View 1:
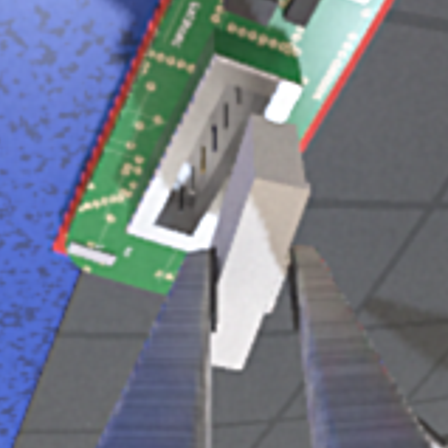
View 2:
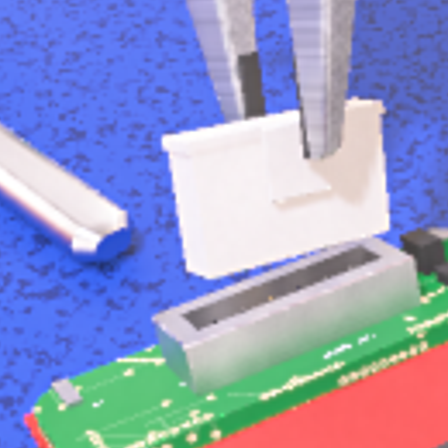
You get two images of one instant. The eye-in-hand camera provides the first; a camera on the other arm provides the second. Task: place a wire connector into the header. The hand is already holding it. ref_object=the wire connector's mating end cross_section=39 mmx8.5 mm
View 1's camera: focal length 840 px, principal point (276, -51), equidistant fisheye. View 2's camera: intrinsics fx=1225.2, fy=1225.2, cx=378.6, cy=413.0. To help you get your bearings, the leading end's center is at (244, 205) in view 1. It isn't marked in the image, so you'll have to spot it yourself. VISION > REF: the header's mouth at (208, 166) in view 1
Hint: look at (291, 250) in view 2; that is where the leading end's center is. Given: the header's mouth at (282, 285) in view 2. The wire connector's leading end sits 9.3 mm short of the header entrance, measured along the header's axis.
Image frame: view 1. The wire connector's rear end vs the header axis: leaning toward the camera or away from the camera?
toward
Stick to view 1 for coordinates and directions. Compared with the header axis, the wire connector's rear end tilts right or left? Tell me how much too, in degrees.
left, 1 deg
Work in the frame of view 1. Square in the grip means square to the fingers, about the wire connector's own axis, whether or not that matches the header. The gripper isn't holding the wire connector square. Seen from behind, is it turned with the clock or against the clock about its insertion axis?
It's turned with the clock.
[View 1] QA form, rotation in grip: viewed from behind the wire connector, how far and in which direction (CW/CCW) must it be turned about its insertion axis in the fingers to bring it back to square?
17° CCW
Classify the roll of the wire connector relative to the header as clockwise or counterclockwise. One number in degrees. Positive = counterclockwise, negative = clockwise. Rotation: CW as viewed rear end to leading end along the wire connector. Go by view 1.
8
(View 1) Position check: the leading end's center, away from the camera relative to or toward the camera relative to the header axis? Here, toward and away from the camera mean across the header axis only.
away
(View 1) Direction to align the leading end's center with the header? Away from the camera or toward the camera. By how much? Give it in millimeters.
toward, 2.3 mm
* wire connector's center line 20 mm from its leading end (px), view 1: (246, 268)
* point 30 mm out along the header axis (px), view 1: (209, 277)
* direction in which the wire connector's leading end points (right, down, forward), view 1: [-0.05, -0.27, 0.96]
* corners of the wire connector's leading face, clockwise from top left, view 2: (187, 271), (364, 224), (390, 230), (210, 280)
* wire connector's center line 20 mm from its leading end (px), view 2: (278, 141)
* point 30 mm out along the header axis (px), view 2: (247, 136)
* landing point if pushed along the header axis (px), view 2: (302, 295)
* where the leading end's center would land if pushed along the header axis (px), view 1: (242, 174)
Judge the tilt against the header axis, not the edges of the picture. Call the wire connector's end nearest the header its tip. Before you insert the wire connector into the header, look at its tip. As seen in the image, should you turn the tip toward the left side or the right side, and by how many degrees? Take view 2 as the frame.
The right side, 6 degrees
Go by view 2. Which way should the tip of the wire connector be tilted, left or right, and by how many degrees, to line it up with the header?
Right, 6 degrees
